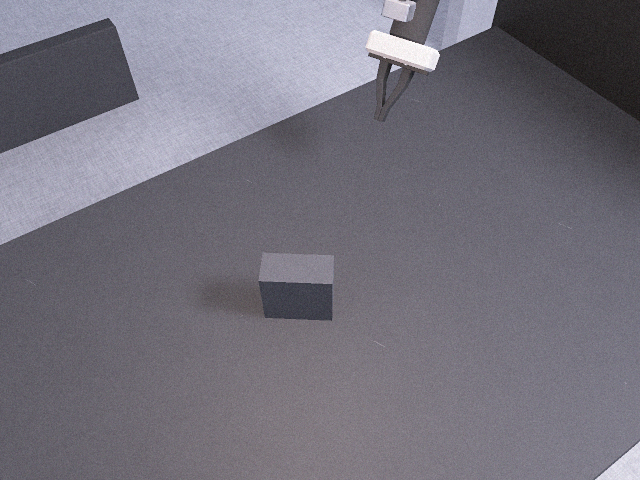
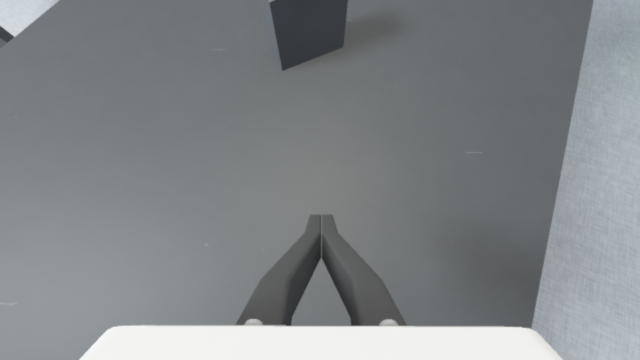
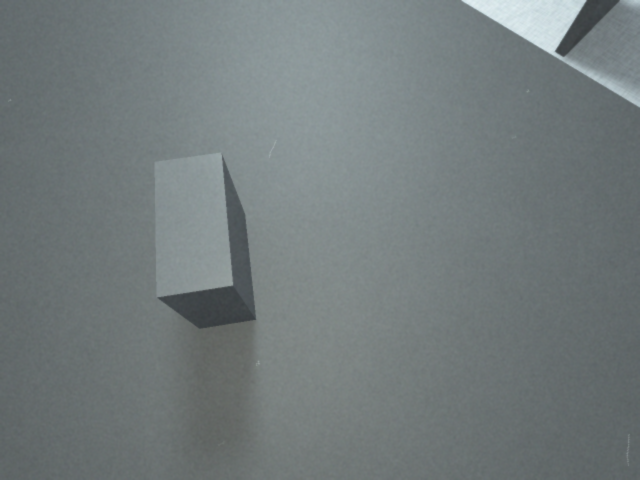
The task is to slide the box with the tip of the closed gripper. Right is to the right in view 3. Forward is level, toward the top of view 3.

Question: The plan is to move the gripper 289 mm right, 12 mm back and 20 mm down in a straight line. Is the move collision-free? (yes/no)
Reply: yes
